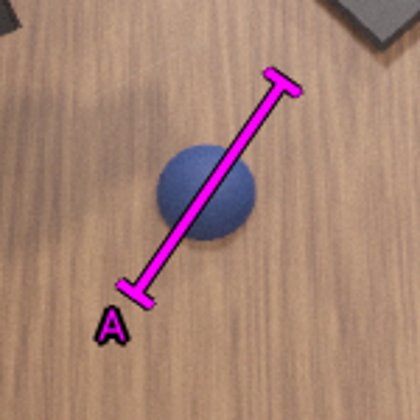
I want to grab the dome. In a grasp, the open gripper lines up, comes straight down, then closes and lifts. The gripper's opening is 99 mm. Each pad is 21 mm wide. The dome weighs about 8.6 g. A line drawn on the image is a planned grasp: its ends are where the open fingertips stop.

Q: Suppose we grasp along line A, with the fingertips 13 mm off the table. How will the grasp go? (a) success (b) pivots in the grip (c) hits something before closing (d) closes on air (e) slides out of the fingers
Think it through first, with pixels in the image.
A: Open fingertips: (135, 294) and (282, 82)
Way in: clear.
The fingers overlap it by 6 mm from their tips.
They meet a corner or a slope.
That's too steep for friction to hold.
Answer: e
